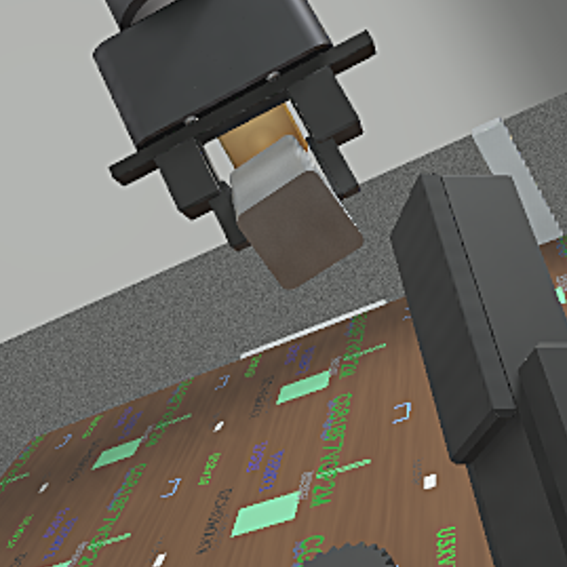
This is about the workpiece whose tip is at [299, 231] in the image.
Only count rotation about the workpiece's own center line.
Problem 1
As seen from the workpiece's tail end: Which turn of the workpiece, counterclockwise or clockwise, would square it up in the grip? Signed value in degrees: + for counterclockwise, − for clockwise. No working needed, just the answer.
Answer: +7
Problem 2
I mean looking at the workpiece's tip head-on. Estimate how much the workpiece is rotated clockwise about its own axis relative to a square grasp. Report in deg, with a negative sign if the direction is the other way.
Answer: -7
